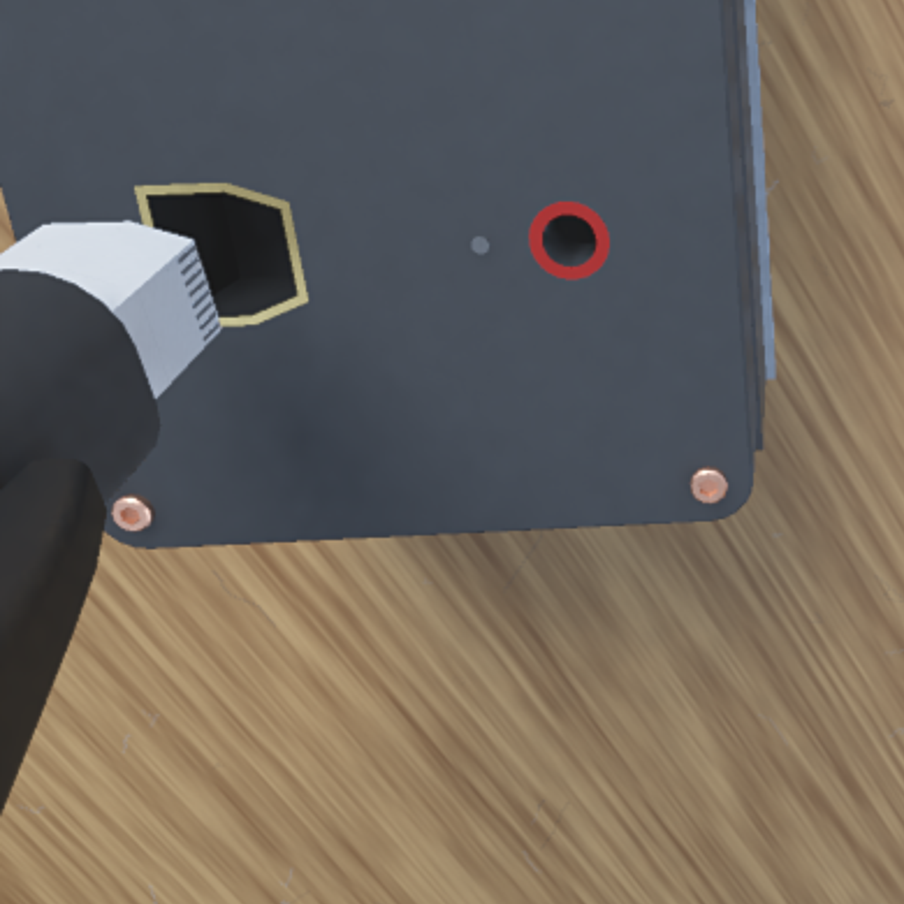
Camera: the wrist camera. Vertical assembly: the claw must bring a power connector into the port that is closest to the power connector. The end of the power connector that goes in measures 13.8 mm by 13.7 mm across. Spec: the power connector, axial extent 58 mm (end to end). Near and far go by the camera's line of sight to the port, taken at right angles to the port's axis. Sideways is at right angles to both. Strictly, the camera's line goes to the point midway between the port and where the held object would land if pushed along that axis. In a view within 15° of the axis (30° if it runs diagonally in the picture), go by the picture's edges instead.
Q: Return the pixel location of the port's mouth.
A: (225, 255)
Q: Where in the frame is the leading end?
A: (139, 286)
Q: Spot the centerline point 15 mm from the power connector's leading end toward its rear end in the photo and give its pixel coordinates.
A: (55, 360)
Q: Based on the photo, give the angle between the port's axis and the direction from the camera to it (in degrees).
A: 28
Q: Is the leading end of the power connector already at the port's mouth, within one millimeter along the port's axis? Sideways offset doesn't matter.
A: no
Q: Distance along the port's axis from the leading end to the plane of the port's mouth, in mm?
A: 18.0 mm
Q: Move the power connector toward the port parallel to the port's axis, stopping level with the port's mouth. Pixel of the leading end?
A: (220, 241)
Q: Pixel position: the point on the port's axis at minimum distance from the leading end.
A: (146, 302)
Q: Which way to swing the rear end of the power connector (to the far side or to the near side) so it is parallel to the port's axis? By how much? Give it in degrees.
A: 6° to the near side
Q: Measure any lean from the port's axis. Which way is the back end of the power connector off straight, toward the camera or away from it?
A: Away from the camera, by 6°.
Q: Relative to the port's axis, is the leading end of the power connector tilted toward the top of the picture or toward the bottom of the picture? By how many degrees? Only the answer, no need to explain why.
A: 8° up
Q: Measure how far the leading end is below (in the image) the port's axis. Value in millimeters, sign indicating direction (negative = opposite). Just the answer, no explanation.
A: -1.6
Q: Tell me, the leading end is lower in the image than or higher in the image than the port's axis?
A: higher
